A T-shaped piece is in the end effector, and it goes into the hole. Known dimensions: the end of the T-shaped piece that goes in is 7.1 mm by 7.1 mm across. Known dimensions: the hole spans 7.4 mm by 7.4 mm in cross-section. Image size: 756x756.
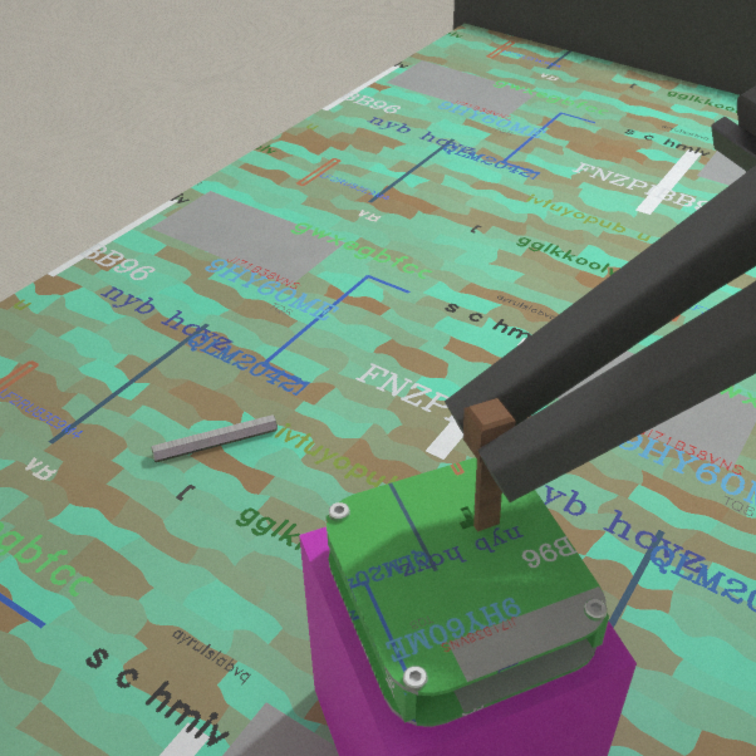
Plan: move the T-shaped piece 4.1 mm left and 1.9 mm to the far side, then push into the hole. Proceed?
Not yet. Tilt the T-shaped piece's upper end 2° to the near side, pivoting on its bottom. Then make that move, and guide it straight in.
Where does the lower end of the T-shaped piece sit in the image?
(482, 520)
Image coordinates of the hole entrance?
(469, 516)
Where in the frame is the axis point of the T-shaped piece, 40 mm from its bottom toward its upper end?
(489, 415)
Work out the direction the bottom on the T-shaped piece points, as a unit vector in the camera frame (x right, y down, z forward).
[-0.02, 0.79, 0.61]
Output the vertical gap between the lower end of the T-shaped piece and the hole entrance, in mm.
1.3 mm
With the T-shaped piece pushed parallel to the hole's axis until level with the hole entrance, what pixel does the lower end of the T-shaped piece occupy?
(482, 522)
